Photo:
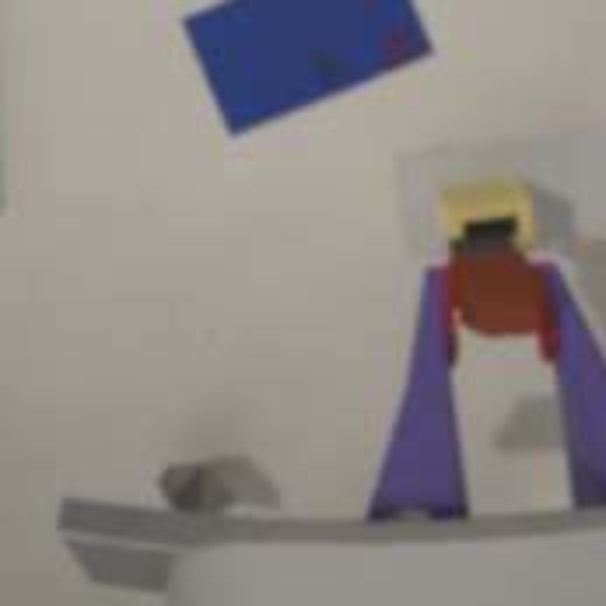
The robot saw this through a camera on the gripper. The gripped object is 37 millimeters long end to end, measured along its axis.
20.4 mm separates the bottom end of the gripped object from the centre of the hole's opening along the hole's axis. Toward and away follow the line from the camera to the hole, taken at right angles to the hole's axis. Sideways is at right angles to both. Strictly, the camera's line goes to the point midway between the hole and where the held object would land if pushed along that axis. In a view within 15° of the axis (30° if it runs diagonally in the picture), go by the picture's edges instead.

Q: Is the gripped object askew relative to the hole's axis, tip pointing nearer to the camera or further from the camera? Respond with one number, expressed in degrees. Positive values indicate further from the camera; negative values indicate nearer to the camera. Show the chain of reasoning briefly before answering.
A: If it were straight, the gripped object would be seen about 20° from end-on
It's seen about 20° from end-on
Its tail end leans 20 - 20 = 0°
So: 0

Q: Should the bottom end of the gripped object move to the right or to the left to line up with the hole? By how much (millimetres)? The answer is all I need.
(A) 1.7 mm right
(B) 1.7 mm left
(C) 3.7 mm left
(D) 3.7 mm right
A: D

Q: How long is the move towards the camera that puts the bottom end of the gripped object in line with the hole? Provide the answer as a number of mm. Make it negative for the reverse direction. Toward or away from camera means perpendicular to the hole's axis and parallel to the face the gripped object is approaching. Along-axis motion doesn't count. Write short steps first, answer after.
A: Tip at (479, 247), hole at (491, 229)
Gap along the axis ≈ 20.4 mm
Pushed straight in, it lands at (467, 219)
Its miss has a component of 18.6 px nearer to the camera
Scale that way ≈ 4.26 px/mm
Offset = 18.6 / 4.26 = 4.4 mm
So: -4.4

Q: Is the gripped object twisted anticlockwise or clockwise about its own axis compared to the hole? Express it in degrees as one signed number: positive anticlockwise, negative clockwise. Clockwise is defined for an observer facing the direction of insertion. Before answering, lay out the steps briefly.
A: Across its tip, its midline runs from (448, 248) to (510, 246)
Matched to the hole, that would run from (448, 252) to (510, 243)
So it's rolled about 6° clockwise
So: -6
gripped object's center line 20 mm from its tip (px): (494, 283)
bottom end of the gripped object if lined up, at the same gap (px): (505, 259)
